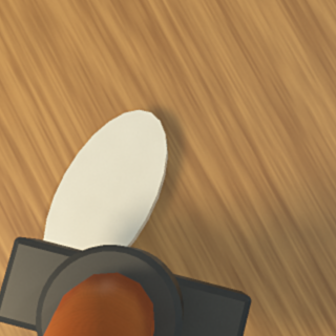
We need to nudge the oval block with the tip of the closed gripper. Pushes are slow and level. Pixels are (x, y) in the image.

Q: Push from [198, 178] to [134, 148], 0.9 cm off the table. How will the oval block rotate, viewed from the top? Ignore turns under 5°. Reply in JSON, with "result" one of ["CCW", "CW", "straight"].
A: {"result": "CCW"}
